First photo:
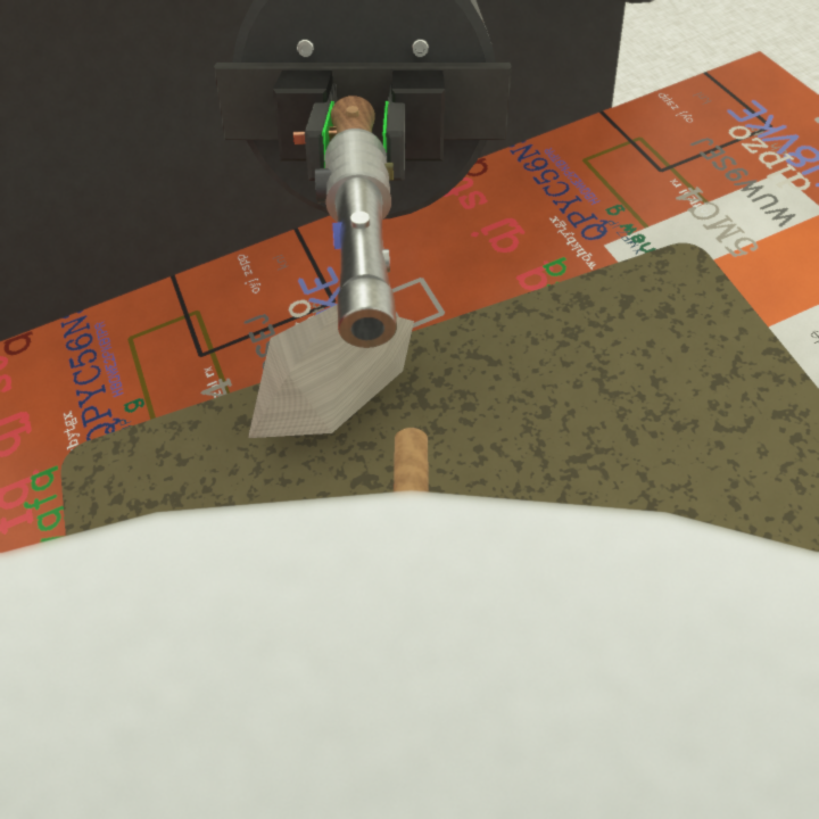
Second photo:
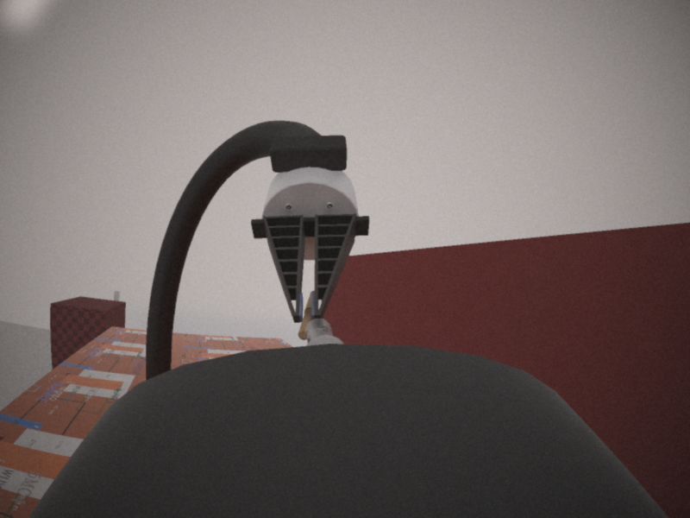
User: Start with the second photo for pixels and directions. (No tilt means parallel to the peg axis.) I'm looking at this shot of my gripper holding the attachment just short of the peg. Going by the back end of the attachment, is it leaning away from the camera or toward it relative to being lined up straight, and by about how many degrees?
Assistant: Toward the camera, 4°
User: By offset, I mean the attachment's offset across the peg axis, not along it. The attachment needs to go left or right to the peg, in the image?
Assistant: Left
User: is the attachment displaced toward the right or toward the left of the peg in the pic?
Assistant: toward the right
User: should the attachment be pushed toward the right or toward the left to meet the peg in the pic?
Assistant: toward the left
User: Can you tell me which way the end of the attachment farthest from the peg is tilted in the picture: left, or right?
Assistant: Right
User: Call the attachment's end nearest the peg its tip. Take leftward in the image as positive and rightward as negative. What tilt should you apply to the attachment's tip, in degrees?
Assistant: -4°
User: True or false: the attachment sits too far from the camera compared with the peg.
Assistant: False
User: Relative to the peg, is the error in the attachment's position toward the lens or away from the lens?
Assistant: Toward the lens
